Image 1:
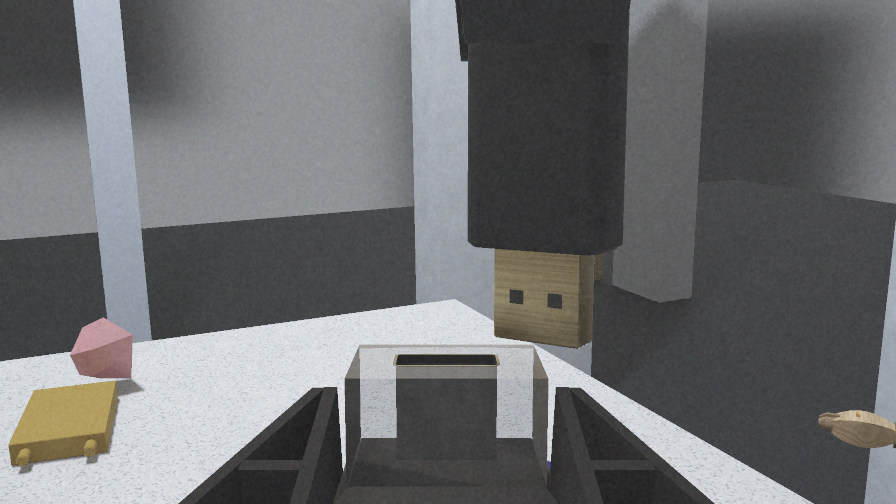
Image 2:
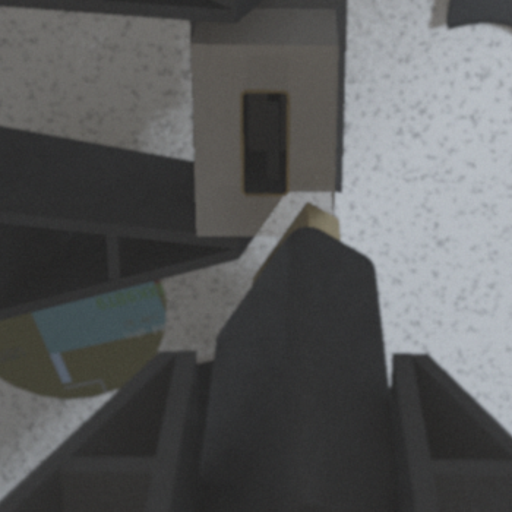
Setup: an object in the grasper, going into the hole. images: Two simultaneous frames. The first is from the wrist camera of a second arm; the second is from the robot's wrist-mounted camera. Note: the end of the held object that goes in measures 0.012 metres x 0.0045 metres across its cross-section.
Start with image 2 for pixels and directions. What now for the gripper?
Twist the object 32° anticlockwise, as seen from its rear end. Shift the object 3.9 mm to the left and 12.2 mm toward the viewer. Then push it straight in.
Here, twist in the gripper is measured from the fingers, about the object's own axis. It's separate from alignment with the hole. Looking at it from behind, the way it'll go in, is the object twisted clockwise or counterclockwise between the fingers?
clockwise
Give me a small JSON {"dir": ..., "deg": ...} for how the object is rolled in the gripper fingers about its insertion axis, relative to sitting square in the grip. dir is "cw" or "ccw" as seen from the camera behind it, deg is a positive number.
{"dir": "cw", "deg": 32}
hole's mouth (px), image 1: x=446, y=360
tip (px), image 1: x=542, y=339
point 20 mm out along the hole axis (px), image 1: x=446, y=199
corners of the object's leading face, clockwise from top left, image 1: x=492, y=337, x=508, y=330, x=593, y=342, x=579, y=349
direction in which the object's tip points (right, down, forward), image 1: [0.00, 0.99, 0.13]
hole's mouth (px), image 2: x=265, y=144
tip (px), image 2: x=295, y=248
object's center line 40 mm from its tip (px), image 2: x=293, y=484
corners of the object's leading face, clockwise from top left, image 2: x=307, y=199, x=340, y=219, x=284, y=296, x=251, y=278
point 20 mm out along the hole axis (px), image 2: x=259, y=228
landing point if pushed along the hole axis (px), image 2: x=295, y=241
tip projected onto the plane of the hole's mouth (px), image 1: x=542, y=352
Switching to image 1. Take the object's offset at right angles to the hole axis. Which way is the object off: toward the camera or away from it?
Away from the camera, 4.3 mm.
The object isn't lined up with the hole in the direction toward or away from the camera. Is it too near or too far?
Too far
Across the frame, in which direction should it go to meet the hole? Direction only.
left
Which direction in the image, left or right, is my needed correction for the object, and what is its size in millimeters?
Left, 12.1 mm
